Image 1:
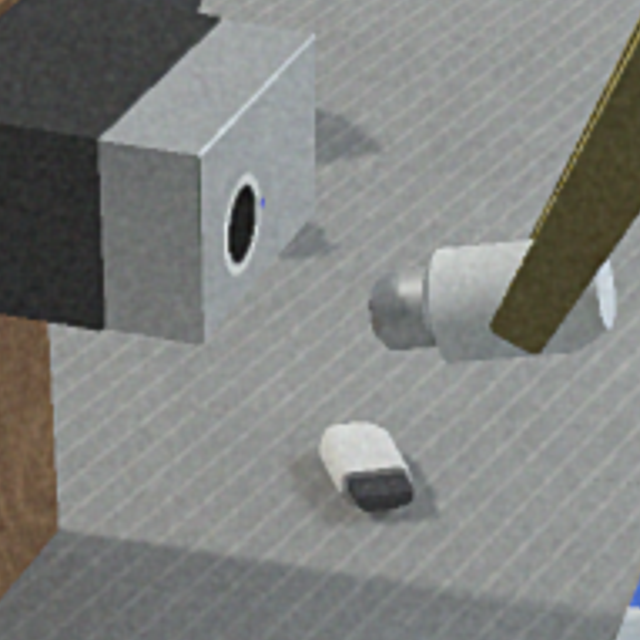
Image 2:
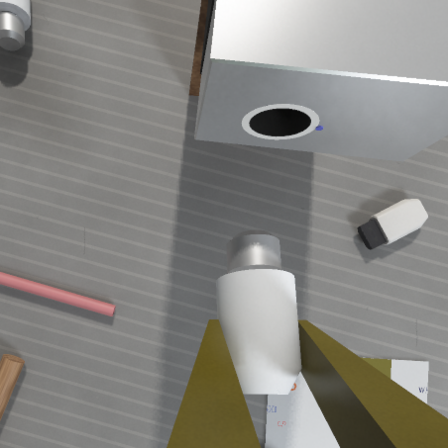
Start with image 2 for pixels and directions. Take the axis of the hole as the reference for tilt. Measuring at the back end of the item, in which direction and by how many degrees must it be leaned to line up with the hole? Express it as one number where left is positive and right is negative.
+9°
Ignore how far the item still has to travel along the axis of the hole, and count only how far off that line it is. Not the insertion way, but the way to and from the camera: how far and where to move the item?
13 mm closer to the camera
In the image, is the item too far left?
Yes
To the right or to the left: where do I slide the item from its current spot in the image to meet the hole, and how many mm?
To the right, 4 mm
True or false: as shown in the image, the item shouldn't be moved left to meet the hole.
True
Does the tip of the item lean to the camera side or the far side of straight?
It leans to the far side, by 11°.
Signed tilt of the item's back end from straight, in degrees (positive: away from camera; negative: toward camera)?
-11°
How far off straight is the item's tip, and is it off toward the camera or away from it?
11°, away from the camera
